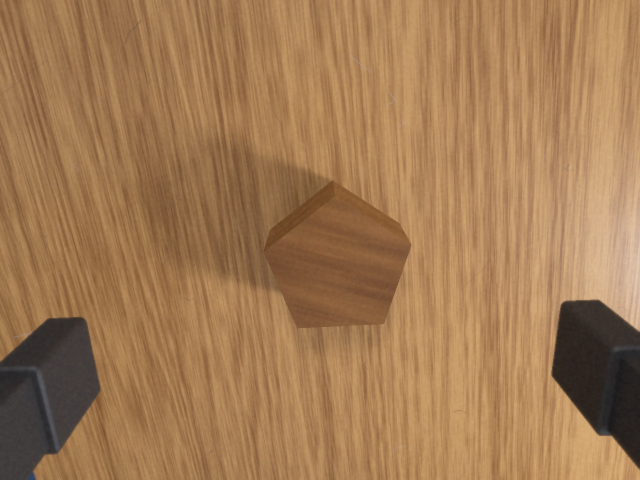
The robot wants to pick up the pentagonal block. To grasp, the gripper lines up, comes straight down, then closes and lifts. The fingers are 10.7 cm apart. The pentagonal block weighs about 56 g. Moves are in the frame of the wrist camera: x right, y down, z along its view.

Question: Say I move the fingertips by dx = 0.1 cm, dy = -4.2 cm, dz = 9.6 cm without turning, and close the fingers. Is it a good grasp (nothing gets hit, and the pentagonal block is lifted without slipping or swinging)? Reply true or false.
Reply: false

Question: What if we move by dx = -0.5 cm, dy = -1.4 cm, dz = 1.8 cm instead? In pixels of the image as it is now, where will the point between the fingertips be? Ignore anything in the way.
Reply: (306, 282)

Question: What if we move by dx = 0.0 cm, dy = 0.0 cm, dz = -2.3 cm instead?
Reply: (325, 374)

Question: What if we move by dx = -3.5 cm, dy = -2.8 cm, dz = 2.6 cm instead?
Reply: (202, 228)
